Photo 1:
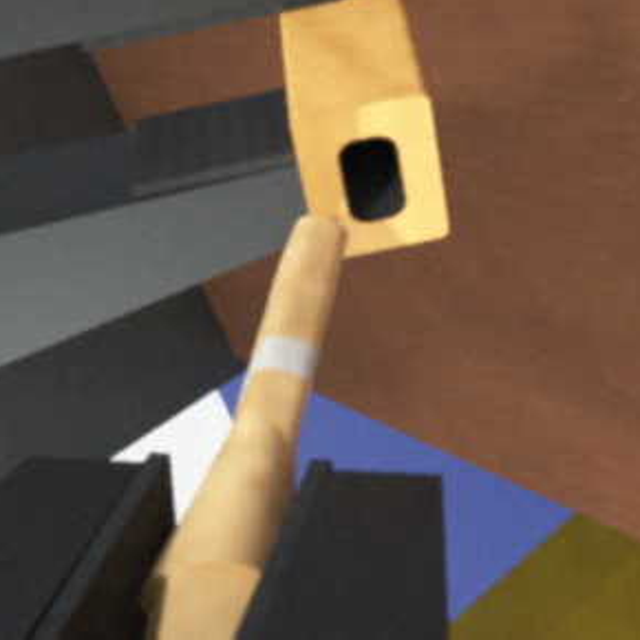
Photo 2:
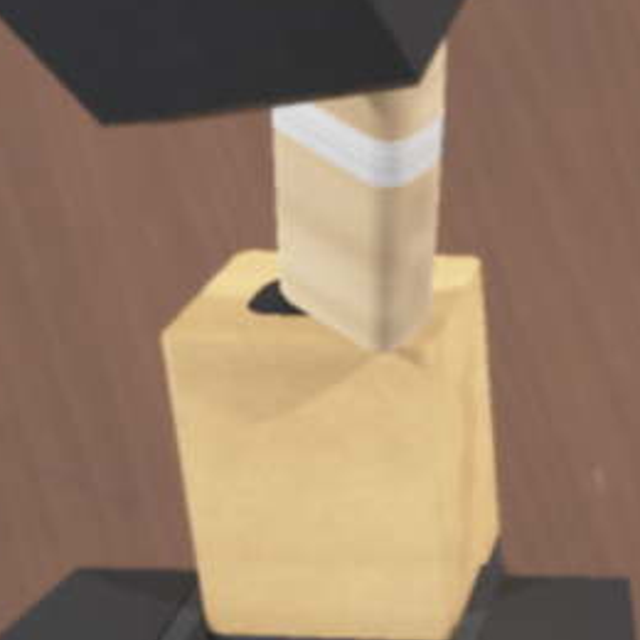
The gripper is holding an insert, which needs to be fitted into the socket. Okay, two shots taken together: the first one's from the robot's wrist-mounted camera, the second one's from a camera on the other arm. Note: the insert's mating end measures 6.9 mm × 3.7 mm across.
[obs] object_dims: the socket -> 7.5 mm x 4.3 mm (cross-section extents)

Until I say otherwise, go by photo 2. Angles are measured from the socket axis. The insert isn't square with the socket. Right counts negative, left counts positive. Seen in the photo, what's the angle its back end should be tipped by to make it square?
4°
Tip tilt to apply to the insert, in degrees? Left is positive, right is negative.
-4°
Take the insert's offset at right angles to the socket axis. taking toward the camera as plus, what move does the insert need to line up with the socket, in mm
-5.6 mm
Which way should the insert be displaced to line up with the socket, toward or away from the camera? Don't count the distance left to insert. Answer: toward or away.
away
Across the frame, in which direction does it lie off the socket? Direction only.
right
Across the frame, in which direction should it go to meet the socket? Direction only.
left
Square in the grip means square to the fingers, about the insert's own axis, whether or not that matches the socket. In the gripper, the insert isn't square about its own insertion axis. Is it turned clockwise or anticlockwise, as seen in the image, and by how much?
clockwise, 24°
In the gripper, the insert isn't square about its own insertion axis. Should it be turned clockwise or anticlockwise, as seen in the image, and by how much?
anticlockwise, 24°
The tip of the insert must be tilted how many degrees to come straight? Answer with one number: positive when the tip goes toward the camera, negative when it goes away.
+21°
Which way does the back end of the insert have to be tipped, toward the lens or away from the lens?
Away from the lens
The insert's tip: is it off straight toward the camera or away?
Away, by 21°.
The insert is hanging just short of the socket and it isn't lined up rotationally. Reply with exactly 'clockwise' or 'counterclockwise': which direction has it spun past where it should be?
clockwise
